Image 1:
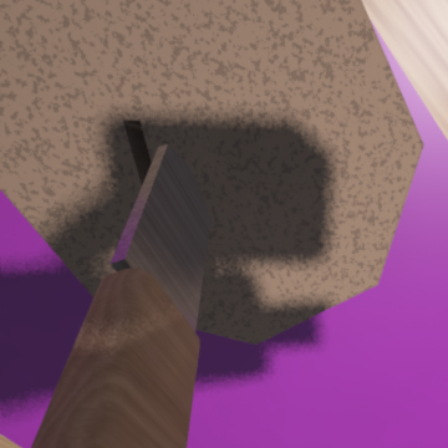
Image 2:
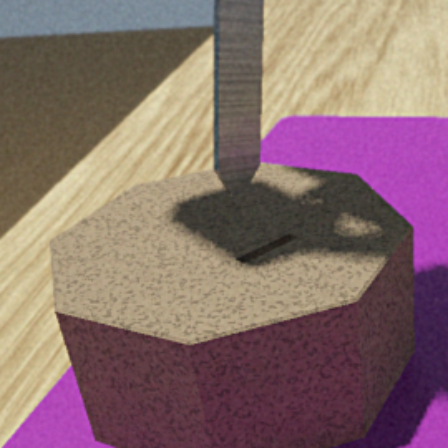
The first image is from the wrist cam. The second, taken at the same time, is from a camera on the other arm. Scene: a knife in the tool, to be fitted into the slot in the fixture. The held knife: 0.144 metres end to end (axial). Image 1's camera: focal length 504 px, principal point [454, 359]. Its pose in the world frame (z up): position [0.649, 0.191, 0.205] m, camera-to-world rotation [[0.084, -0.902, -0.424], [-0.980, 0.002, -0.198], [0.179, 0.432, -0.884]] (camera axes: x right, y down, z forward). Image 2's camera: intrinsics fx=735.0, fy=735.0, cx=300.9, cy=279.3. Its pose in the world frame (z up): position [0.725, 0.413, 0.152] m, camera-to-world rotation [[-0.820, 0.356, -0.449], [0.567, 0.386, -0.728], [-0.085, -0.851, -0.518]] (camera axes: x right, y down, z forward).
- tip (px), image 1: [189, 172]
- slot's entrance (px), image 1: [143, 163]
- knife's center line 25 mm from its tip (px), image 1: [178, 215]
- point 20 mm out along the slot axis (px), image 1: [112, 170]
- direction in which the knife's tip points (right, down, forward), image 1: [-0.29, -0.63, 0.72]
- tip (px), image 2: [237, 193]
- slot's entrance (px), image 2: [267, 248]
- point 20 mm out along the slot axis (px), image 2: [259, 186]
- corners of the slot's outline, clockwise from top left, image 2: [235, 259], [290, 233], [298, 237], [243, 263]
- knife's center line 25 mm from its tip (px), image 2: [238, 108]
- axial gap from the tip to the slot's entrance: 12.9 mm
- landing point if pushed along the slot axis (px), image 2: [242, 231]
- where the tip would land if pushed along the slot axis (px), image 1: [202, 167]

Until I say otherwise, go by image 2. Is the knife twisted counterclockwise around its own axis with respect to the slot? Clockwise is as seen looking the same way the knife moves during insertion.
yes

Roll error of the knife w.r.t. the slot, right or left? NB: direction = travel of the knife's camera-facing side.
right

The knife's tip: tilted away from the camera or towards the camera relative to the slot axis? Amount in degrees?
14° towards

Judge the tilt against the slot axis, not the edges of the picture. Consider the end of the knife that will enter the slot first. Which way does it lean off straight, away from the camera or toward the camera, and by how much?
Toward the camera, 14°

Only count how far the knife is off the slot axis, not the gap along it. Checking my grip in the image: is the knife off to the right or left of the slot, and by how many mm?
Left, 6.8 mm

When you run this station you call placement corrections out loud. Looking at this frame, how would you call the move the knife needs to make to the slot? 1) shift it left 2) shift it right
2

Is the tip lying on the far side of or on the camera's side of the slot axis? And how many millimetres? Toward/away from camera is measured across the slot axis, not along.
13.1 mm to the far side

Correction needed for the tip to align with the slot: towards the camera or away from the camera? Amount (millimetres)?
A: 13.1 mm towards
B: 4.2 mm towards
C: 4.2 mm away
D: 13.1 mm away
A
